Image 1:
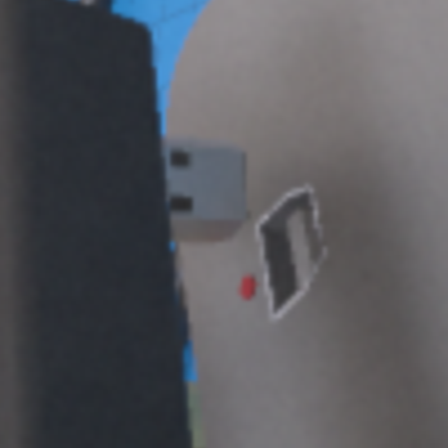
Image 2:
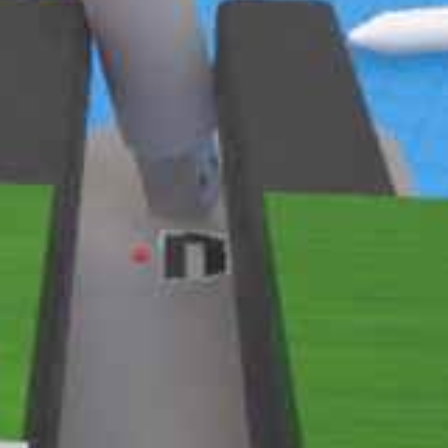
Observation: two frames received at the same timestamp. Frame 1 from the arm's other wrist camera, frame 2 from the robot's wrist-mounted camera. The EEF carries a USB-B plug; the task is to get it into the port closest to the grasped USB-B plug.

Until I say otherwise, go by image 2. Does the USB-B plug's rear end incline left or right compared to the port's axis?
left

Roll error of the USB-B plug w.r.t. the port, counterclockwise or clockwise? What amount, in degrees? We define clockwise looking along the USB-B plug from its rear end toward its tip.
26° clockwise

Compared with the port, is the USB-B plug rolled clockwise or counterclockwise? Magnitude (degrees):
26° clockwise

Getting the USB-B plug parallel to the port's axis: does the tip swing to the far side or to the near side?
near side

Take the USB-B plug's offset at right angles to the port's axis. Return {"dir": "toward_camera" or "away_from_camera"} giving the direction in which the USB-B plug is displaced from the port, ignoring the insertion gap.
{"dir": "away_from_camera"}

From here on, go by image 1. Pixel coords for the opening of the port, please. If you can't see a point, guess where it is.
(291, 246)

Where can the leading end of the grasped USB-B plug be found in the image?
(229, 190)

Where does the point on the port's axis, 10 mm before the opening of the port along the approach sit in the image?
(181, 222)

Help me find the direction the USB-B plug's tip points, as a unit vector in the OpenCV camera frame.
[0.97, 0.09, 0.24]

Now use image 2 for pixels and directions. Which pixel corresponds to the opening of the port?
(194, 255)

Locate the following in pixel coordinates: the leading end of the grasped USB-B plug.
(190, 201)

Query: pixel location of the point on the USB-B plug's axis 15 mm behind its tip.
(167, 107)

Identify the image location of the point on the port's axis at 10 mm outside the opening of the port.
(192, 189)

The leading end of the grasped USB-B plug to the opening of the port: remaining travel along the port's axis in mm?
4.8 mm

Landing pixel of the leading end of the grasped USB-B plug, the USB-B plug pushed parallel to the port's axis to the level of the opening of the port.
(191, 232)

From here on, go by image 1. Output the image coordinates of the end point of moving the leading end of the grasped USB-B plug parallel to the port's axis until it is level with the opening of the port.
(281, 202)
